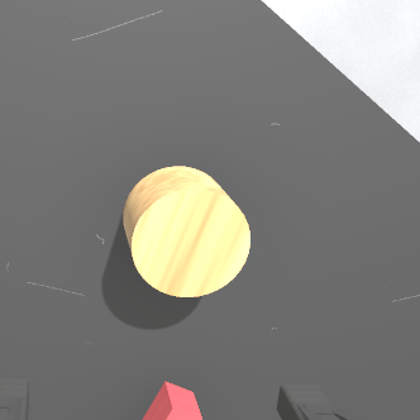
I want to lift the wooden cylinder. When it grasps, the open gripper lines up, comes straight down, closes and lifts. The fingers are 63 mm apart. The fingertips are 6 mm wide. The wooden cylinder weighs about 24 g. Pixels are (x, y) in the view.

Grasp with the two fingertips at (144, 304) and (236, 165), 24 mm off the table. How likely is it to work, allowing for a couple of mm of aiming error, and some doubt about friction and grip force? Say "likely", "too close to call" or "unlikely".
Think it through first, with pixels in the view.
Way in: clear.
The fingers overlap it by 4 mm from their tips.
Width at the pads: 42 mm
Once gripped, the pads press on it head-on.
Weight: about 24 g
Center of mass: (182, 229), 0 mm horizontally from the middle of where it's gripped
The pads can hold that.
Answer: likely
